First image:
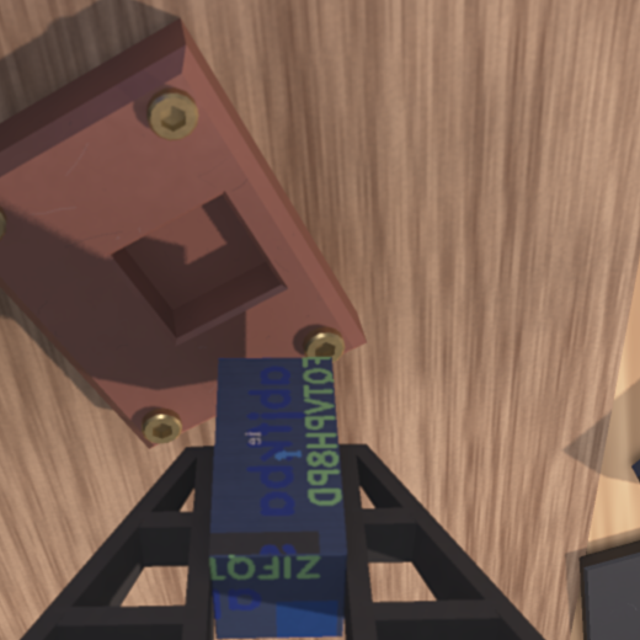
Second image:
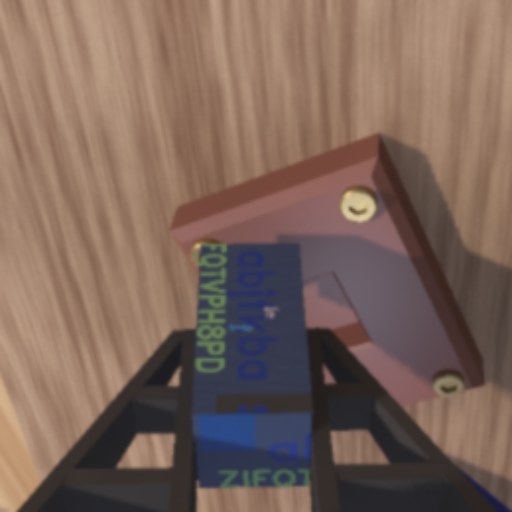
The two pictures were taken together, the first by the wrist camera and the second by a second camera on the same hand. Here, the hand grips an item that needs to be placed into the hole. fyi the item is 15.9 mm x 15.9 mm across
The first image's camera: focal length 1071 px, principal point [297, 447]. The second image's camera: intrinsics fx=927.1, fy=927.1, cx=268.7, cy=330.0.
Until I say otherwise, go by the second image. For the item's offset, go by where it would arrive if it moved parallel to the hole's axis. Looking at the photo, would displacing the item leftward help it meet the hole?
No
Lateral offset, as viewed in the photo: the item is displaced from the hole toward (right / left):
Left
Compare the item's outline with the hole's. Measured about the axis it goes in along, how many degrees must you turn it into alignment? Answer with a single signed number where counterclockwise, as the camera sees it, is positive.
+26.7 degrees
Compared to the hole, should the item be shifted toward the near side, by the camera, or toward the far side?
Toward the far side, 15.6 mm.
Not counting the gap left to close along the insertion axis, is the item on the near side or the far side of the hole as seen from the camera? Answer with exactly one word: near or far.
near
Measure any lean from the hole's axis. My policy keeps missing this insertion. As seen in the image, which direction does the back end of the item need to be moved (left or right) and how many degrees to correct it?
Left, 8.2 degrees
